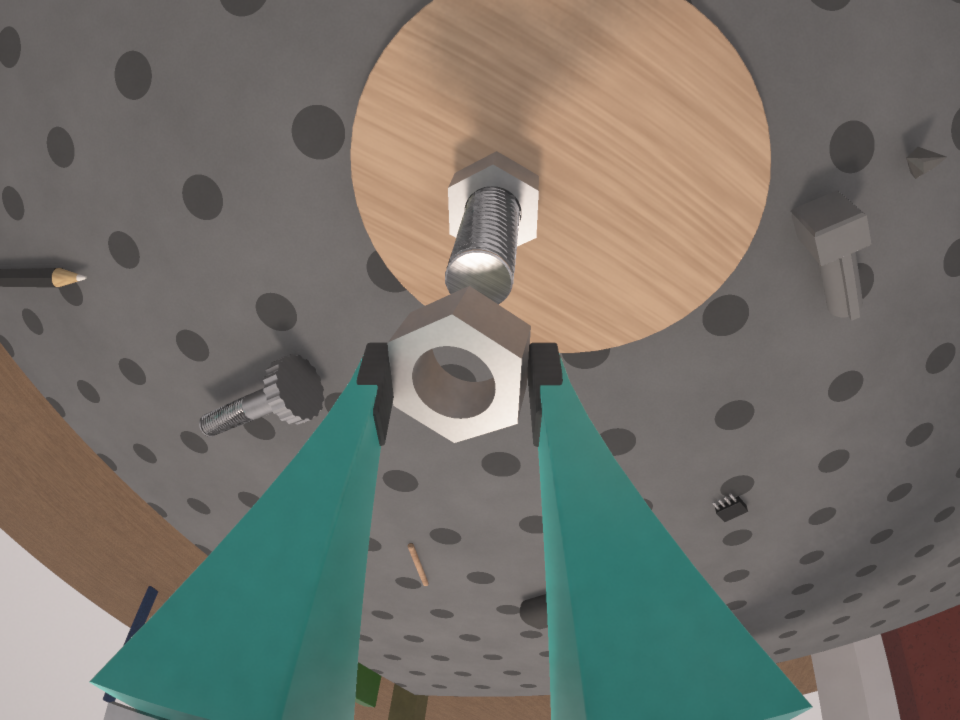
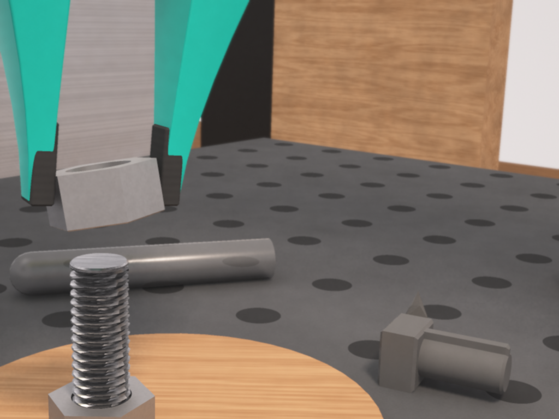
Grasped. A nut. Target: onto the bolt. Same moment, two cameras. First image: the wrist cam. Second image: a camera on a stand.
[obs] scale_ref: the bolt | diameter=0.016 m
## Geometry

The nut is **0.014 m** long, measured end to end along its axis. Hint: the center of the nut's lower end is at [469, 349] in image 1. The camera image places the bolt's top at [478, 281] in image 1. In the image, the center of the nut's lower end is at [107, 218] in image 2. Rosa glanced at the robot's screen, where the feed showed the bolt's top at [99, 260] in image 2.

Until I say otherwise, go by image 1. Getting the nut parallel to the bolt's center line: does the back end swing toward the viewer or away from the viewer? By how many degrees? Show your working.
Leading end at [469, 349]
10 mm back along its center line: [457, 374]
If it were straight, that would be at [463, 380]
The difference has a component of 4.7 px toward the viewer
At about 3.75 px/mm, that's 4.7 / 3.75 = 1.3 mm
Its back end leans asin(1.3 / 10) = 7° that way, so its leading end points away from the viewer
So: Away, 7°

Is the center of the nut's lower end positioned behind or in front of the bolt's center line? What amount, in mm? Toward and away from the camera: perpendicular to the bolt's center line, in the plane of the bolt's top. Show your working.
Image 1: leading end at [469, 349], bolt at [478, 281]
Image 2: leading end at [107, 218], bolt at [99, 260]
Let g be the gap along the axis, d the offset away from image 1's camera, and s the offset to the right in image 1
s ≈ 0.9 mm
In image 1 it looks 14.5 mm out along the axis: 0.52 g + 0.85 d - 0.01 s = 14.5
In image 2 it looks 10.6 mm out along the axis: 0.96 g - 0.28 d + 0.05 s = 10.6
Solving: g = 13.6 mm, d = 8.8 mm
So: Behind, 8.8 mm
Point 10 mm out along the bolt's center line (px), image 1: [473, 306]
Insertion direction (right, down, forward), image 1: [0.09, -0.64, 0.77]
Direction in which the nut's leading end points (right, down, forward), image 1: [0.20, -0.51, 0.84]
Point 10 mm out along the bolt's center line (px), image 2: [98, 224]
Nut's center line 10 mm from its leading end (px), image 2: [100, 180]
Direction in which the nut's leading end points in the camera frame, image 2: [0.14, 0.98, 0.15]
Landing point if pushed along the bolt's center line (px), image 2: [108, 269]
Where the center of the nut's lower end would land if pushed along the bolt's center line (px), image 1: [476, 313]

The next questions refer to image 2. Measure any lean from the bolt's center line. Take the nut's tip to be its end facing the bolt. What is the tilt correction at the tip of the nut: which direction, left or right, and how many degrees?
Left, 9°

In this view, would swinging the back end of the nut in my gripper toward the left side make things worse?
Yes
